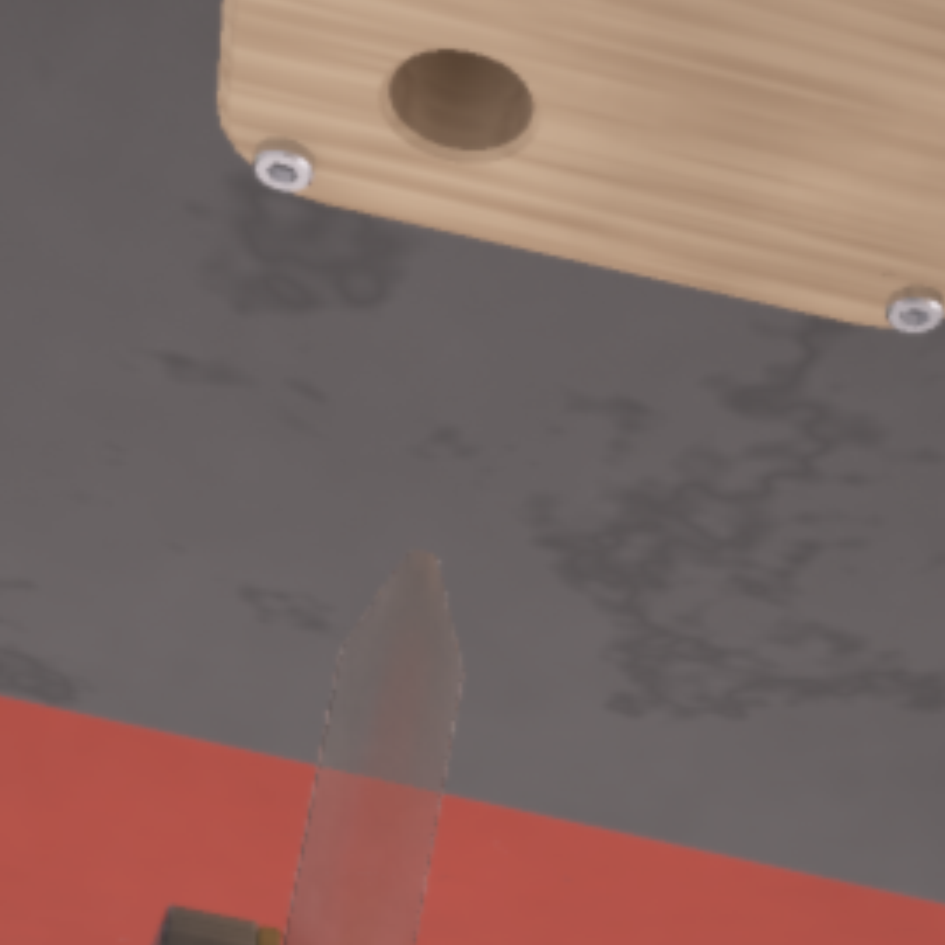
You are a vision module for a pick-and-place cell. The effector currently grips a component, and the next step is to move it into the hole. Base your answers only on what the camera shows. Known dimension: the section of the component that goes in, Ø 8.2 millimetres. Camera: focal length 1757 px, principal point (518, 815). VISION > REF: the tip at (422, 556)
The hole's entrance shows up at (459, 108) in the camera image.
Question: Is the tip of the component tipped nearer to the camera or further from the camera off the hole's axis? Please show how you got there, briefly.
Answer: If it were straight, the component would be seen about 65° from end-on
It's seen about 71° from end-on
Its tail end leans 71 - 65 = 6° further from the camera, so its tip points nearer to the camera
Answer: Nearer
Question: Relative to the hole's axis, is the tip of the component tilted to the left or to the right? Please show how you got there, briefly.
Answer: Tip at (422, 556)
20 mm back along its center line: (367, 850)
If it were straight, that would be at (379, 844)
The difference has a component of 11.6 px to the left
At about 15.86 px/mm, that's 11.6 / 15.86 = 0.7 mm
Its tail end leans asin(0.7 / 20) = 2° that way, so its tip points to the right
Answer: Right
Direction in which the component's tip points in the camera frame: [0.17, -0.97, 0.19]
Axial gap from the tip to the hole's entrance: 35.3 mm
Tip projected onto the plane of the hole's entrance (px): (486, 115)
